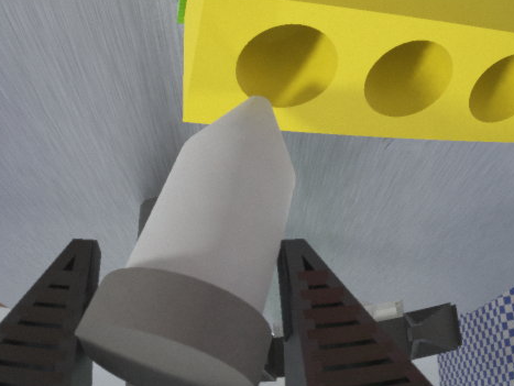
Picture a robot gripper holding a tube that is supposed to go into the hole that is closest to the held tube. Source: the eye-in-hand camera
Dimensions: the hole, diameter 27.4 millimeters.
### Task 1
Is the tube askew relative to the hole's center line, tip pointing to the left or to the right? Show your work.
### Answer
Tip at (258,105)
50 mm back along its center line: (203,266)
If it were straight, that would be at (283,274)
The difference has a component of 77.3 px to the left
At about 5.21 px/mm, that's 77.3 / 5.21 = 14.8 mm
Its back end leans asin(14.8 / 50) = 17° that way, so its tip points to the right
=> Right

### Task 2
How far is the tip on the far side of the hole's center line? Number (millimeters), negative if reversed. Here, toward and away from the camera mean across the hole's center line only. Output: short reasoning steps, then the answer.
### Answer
Tip at (258,105), hole at (287,68)
Gap along the axis ≈ 6.2 mm
Pushed straight in, it lands at (256,90)
Its miss has a component of 15.2 px further from the camera
Scale that way ≈ 2.93 px/mm
Offset = 15.2 / 2.93 = 5.2 mm
=> 5.2

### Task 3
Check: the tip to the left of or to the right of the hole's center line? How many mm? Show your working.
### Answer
Tip at (258,105), hole at (287,68)
Gap along the axis ≈ 6.2 mm
Pushed straight in, it lands at (256,90)
Its miss has a component of 35.1 px to the left
Scale that way ≈ 3.77 px/mm
Offset = 35.1 / 3.77 = 9.3 mm
=> Left, 9.3 mm

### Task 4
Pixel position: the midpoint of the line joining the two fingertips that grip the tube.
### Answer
(188,248)

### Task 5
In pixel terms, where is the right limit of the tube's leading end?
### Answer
(271,105)

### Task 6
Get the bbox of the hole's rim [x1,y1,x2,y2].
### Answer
[235, 23, 337, 107]

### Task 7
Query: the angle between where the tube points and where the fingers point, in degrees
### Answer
20 degrees

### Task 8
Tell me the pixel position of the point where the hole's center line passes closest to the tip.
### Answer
(291,83)

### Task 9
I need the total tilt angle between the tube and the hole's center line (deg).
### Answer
18 degrees
